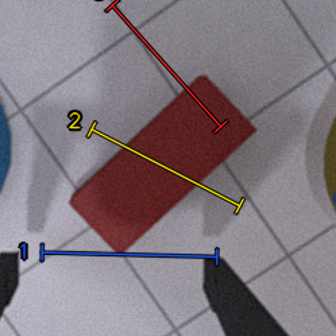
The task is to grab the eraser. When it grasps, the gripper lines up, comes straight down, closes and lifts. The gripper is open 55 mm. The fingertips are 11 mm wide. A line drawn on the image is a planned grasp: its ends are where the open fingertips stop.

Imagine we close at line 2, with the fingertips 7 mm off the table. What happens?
It's held firmly, and lifts cleanly.
